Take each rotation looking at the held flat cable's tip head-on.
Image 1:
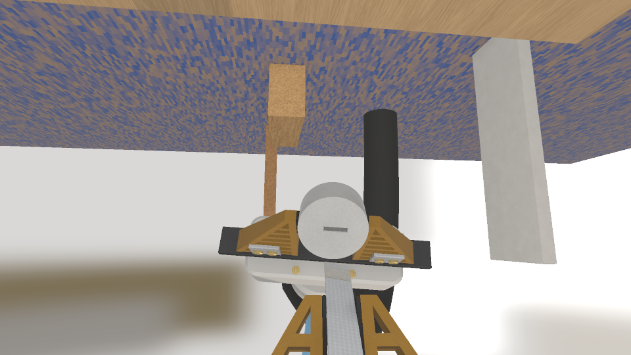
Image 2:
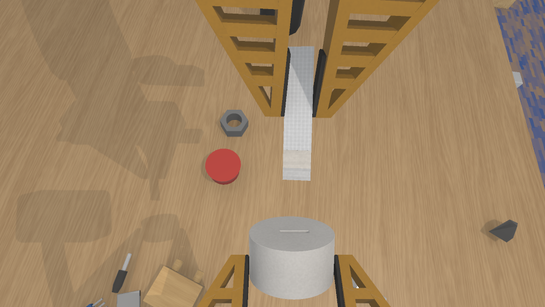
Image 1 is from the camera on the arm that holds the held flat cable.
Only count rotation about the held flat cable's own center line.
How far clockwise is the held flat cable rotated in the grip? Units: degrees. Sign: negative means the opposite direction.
-12.1
